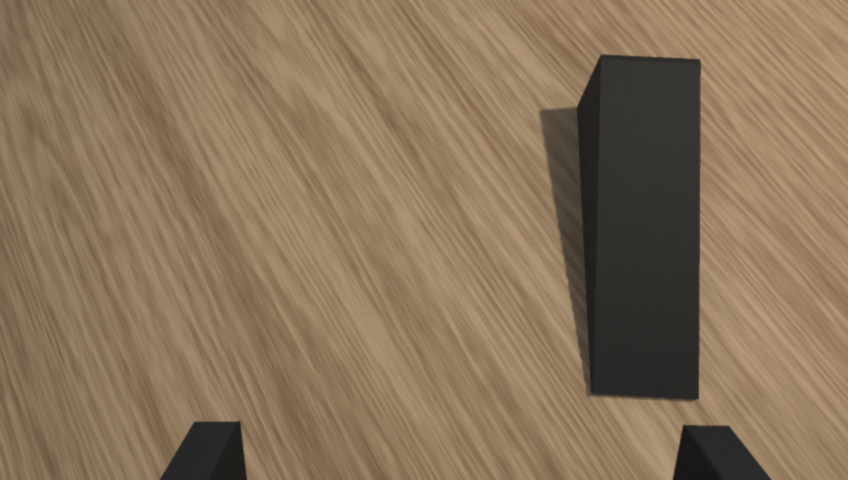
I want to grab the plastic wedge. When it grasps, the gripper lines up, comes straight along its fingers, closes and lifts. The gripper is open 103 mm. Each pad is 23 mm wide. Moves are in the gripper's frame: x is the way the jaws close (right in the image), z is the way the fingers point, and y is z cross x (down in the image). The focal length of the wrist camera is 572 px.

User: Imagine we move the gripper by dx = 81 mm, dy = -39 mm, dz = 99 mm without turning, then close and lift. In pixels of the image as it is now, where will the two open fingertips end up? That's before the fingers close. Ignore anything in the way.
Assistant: [524, 196] and [795, 198]

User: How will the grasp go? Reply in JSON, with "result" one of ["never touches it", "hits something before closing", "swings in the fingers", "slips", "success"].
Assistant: {"result": "success"}

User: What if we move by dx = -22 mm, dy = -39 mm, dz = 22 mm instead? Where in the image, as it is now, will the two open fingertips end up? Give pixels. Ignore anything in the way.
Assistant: [169, 273] and [578, 277]

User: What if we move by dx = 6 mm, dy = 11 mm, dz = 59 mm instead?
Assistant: [317, 365] and [617, 367]
